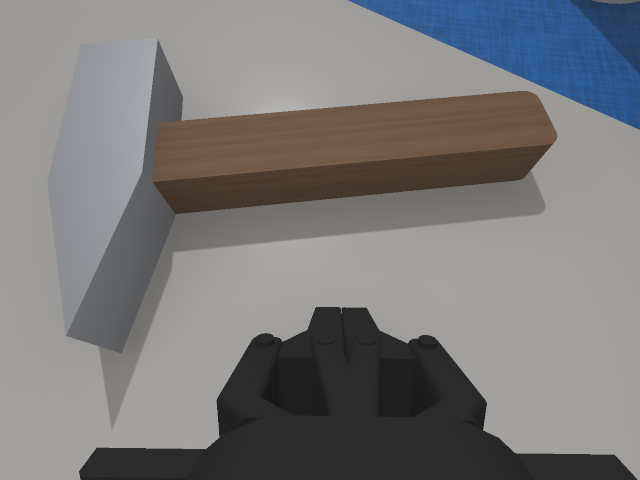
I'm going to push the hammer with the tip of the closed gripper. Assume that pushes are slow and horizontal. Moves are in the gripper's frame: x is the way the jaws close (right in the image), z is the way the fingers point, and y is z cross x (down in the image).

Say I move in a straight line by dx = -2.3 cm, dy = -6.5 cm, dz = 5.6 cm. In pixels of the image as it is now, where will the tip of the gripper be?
[283, 128]

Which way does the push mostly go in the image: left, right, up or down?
up

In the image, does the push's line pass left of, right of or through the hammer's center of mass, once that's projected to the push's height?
Right of it

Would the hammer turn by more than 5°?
Yes
